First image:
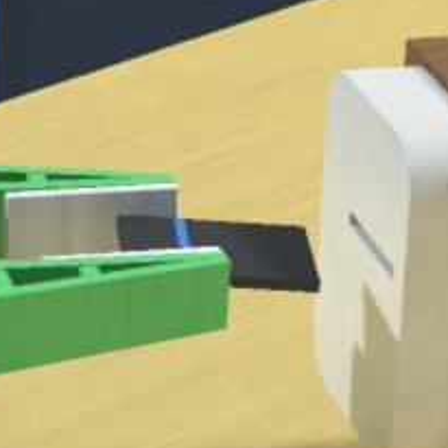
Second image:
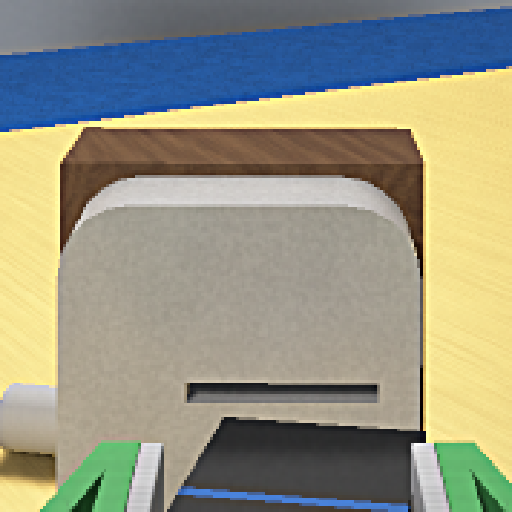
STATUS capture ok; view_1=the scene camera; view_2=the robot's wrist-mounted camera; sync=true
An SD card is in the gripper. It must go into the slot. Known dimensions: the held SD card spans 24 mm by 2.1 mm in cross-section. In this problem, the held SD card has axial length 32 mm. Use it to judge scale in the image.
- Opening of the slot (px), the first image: (371, 244)
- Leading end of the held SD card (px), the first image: (312, 259)
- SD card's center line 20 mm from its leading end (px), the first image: (192, 251)
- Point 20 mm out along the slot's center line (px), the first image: (256, 251)
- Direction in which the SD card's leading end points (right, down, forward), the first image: [1.00, 0.06, 0.04]
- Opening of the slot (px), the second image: (282, 393)
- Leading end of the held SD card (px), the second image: (323, 432)
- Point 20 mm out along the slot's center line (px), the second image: (281, 466)
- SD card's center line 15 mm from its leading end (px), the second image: (302, 484)
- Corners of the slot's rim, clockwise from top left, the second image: (186, 382), (378, 383), (378, 403), (186, 402)
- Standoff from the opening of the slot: 11.7 mm
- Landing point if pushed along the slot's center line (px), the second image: (321, 391)
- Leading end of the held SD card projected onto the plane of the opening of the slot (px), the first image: (380, 254)

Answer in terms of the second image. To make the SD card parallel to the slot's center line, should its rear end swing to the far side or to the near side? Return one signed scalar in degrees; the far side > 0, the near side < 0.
4

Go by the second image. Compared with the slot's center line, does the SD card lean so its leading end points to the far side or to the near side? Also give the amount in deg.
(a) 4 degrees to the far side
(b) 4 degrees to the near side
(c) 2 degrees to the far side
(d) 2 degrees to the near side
a

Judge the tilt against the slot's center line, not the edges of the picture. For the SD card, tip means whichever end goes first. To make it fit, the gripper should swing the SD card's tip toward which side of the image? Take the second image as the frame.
Left

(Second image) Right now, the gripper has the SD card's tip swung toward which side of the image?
Right

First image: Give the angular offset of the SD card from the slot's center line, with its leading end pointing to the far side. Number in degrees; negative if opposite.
-8

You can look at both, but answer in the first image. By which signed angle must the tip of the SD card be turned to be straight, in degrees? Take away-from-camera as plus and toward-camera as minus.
+8°

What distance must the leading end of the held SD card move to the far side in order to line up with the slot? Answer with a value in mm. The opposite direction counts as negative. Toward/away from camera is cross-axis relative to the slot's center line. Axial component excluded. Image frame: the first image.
4.5

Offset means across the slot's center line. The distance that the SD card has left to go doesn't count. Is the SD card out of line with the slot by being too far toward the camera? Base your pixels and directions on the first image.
Yes
